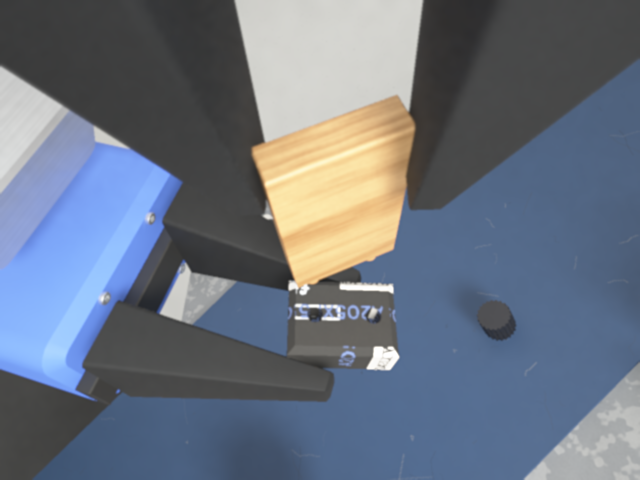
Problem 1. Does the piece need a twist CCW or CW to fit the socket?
It needs a 22° twist CW.

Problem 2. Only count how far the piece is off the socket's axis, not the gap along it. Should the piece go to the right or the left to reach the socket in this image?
The right

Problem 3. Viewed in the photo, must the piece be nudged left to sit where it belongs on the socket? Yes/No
No

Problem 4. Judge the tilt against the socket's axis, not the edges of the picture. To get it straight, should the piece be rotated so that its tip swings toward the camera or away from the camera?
Toward the camera

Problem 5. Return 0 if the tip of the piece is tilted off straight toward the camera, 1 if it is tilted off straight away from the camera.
1

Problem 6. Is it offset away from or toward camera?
Away

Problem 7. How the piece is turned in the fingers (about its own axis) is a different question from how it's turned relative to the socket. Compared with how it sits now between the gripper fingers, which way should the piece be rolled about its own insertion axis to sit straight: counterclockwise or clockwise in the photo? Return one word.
clockwise

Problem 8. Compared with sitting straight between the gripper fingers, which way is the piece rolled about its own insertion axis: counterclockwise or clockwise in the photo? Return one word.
counterclockwise

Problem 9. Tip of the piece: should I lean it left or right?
Left.

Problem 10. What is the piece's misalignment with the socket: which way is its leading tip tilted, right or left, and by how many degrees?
Right, 6 degrees

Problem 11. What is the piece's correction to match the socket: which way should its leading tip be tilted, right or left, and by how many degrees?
Left, 6 degrees
